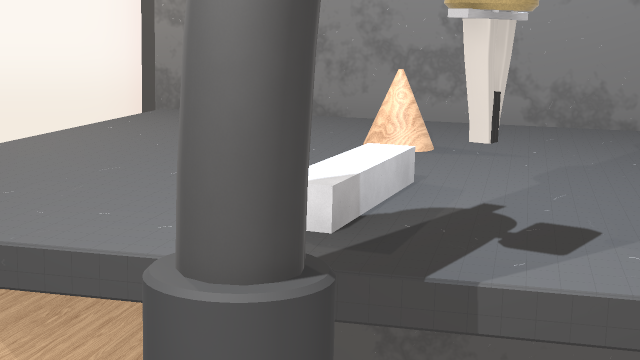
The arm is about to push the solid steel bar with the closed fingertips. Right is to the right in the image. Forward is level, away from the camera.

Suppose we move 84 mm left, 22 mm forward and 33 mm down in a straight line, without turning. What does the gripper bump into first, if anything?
The solid steel bar
